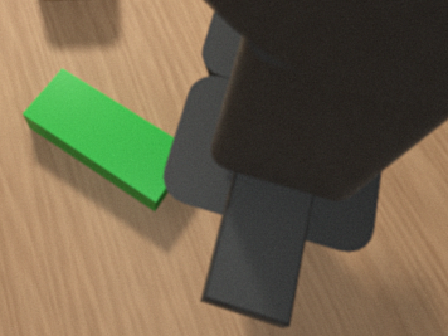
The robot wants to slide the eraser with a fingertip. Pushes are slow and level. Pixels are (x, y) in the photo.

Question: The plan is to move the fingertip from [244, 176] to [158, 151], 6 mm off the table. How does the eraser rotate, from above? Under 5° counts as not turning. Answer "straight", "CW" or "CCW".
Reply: straight

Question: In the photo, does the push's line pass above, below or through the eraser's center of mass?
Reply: Through it

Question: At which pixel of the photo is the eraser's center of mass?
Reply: [107, 138]

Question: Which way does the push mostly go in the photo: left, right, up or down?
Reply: left
